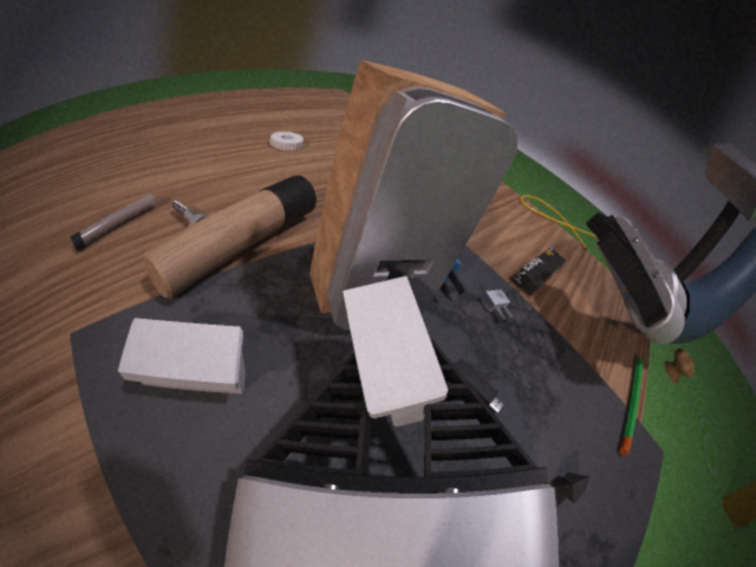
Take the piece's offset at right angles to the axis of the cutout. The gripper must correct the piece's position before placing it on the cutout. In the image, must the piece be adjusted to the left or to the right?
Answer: To the right
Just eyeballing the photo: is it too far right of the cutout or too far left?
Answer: It's too far left.
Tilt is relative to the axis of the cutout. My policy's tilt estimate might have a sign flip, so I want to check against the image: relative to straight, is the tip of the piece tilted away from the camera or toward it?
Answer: The tip is tilted away from the camera.
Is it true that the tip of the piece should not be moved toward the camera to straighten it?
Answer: No
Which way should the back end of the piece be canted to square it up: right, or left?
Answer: It should be canted right.
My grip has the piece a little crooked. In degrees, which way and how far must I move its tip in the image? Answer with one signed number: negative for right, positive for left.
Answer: 6°
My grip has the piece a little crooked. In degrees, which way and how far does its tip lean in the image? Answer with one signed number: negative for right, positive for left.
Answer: -6°
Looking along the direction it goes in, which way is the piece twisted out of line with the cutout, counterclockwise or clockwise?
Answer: It's twisted 22° counterclockwise out of line.
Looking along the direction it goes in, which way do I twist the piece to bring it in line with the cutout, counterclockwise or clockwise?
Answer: Twist it 22° clockwise.
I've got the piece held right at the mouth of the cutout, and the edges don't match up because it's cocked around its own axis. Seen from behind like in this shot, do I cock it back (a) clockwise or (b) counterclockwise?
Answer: a
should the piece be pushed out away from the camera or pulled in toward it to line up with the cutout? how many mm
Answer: pushed out away from the camera, 5.9 mm
